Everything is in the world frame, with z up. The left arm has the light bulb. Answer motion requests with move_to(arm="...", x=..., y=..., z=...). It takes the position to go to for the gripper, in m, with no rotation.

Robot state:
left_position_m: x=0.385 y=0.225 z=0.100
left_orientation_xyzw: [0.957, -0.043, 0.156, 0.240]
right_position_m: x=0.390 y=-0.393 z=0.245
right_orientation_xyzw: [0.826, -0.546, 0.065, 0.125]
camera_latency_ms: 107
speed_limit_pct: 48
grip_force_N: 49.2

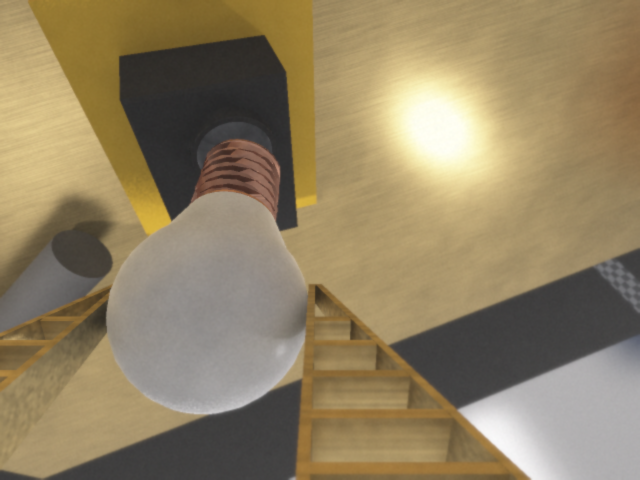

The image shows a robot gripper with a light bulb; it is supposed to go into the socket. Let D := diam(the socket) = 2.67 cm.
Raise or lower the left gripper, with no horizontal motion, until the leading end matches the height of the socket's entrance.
move_to(arm="left", x=0.385, y=0.225, z=0.090)
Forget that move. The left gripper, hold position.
move_to(arm="left", x=0.385, y=0.225, z=0.100)
